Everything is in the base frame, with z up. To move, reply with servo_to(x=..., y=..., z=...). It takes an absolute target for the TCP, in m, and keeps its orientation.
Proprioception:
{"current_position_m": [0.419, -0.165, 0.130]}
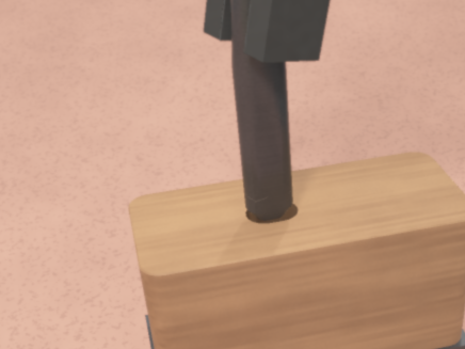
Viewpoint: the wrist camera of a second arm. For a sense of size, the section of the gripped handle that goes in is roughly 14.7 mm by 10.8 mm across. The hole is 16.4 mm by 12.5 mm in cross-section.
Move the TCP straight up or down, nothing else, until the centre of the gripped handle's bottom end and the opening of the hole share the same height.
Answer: servo_to(x=0.419, y=-0.165, z=0.129)
